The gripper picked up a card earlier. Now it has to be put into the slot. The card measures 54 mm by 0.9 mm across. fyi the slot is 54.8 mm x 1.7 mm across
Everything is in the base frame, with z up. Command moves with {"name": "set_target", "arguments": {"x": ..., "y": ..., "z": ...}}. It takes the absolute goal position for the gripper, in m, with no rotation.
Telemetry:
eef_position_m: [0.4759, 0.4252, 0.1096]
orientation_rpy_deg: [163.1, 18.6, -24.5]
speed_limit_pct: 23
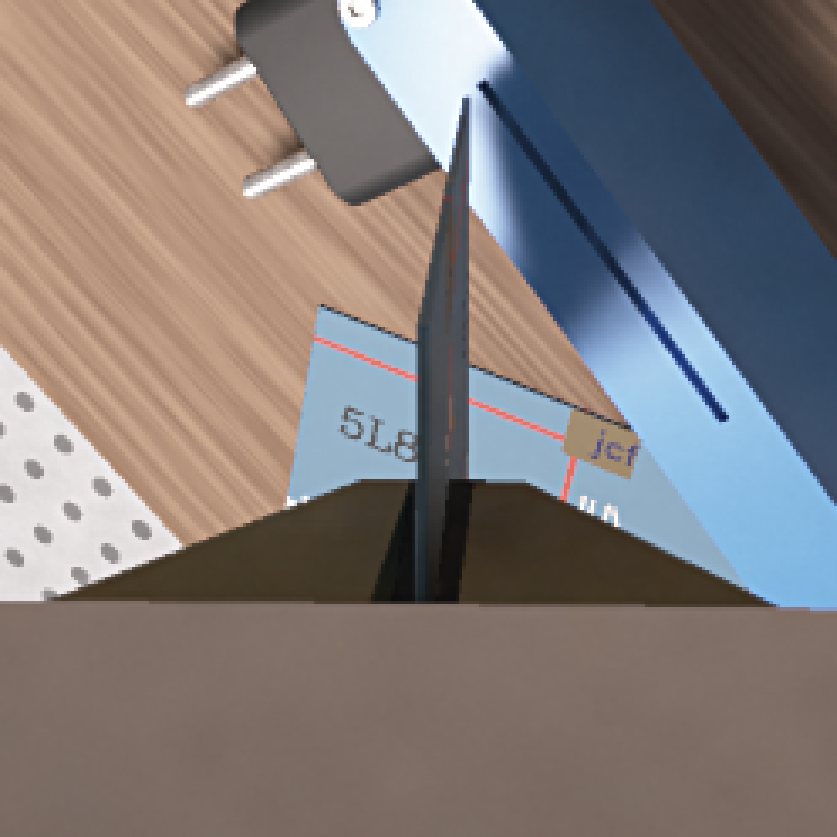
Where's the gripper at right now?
[0.4759, 0.4252, 0.1096]
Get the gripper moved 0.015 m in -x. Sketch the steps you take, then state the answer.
Now at [0.4759, 0.4252, 0.1096]
Move by [-0.0150, 0.0000, 0.0000]
x: 0.4759 - 0.0150 = 0.4609
y: 0.4252 + 0.0000 = 0.4252
z: 0.1096 + 0.0000 = 0.1096
Answer: {"name": "set_target", "arguments": {"x": 0.4609, "y": 0.4252, "z": 0.1096}}
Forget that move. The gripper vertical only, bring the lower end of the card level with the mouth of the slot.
{"name": "set_target", "arguments": {"x": 0.4759, "y": 0.4252, "z": 0.1003}}
